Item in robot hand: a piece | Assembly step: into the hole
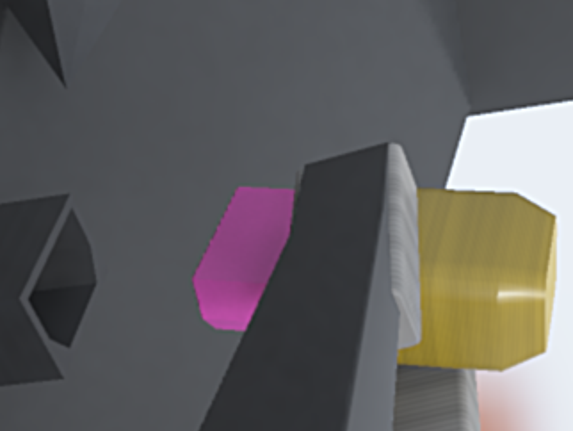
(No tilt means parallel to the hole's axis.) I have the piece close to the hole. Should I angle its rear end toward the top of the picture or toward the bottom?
Top
